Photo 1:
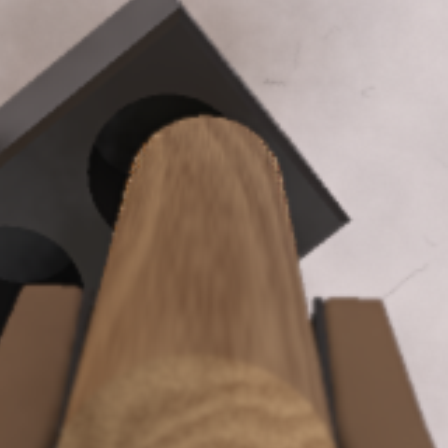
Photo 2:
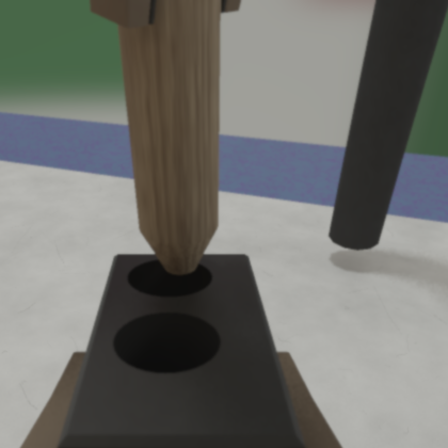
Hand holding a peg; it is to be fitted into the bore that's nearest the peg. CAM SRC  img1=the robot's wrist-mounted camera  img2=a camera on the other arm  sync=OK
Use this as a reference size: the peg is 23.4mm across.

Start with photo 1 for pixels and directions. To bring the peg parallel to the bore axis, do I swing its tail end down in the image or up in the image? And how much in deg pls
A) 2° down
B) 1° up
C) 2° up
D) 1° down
C

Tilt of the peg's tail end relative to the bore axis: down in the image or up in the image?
down

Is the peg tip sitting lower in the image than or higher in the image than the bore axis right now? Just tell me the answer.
higher

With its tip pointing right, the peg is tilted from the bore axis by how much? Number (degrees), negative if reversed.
6

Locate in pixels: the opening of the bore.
(167, 172)

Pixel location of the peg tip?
(206, 168)

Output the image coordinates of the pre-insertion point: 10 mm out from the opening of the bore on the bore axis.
(171, 188)

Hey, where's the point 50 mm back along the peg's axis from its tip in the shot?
(203, 275)

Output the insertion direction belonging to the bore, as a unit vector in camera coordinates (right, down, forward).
[-0.08, -0.25, 0.96]

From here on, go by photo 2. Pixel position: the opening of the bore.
(169, 276)

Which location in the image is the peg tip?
(180, 266)

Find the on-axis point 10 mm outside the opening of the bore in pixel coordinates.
(169, 245)

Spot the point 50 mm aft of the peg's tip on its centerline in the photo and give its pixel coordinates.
(172, 90)

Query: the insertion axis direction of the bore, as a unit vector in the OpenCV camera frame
[0.00, 0.85, 0.53]

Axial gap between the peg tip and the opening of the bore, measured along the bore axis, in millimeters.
0.8 mm

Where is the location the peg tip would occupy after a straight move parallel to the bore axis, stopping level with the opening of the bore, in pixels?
(180, 268)

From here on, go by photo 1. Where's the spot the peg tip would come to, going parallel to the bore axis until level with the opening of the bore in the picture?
(205, 167)

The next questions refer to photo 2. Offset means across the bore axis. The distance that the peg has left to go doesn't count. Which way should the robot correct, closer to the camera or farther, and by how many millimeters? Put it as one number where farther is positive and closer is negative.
-5.3 mm

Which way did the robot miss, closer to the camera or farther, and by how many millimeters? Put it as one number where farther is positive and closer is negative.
+5.3 mm
